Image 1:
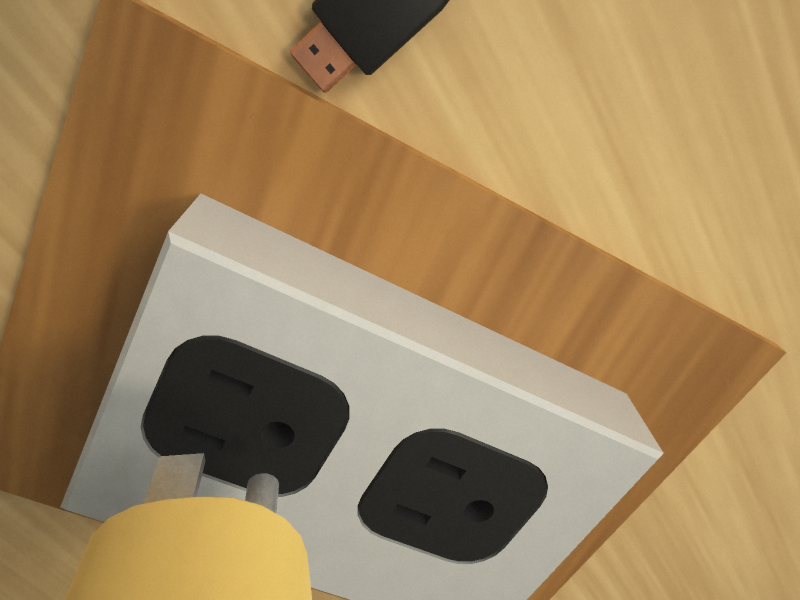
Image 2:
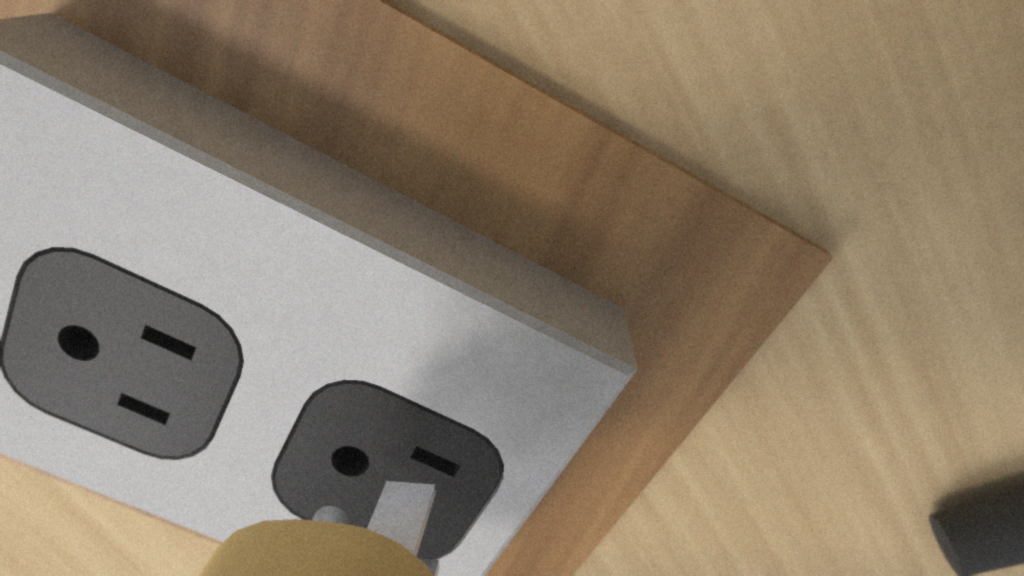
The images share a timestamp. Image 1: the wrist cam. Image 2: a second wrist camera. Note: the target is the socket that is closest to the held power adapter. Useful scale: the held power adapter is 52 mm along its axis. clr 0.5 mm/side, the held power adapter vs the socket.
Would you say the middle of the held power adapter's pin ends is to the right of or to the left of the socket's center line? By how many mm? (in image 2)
0.4 mm right
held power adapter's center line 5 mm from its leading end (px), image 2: (365, 548)

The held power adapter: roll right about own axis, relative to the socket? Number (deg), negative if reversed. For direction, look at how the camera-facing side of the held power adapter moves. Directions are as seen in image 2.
-28.4

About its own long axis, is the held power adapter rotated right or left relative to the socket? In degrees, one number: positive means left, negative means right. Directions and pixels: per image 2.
28.4
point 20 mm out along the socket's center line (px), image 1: (217, 514)
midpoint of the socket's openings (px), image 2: (386, 477)
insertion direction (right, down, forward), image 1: [-0.04, -0.46, 0.89]
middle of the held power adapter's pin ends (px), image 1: (224, 485)
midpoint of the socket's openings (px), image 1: (245, 422)
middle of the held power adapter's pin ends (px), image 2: (376, 520)

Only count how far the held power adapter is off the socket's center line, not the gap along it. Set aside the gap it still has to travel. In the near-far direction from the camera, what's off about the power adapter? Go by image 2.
It's too near the camera.

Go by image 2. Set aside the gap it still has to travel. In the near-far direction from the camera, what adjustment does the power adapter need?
Move it farther from the camera.
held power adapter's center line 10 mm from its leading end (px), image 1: (214, 539)

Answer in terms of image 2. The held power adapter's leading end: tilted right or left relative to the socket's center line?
right

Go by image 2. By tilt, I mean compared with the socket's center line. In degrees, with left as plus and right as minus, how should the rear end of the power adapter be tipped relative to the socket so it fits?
-4.3°
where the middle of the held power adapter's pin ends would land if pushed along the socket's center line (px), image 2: (393, 463)
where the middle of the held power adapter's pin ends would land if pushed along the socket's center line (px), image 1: (239, 435)
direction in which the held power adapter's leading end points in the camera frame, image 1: [-0.11, -0.48, 0.87]

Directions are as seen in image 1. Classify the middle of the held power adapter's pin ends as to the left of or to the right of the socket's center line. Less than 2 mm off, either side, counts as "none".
none

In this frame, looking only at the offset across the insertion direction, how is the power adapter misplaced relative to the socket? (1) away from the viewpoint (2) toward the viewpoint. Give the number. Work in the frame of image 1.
1

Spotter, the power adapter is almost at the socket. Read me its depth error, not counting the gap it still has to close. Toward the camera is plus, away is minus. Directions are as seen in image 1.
-2.9 mm
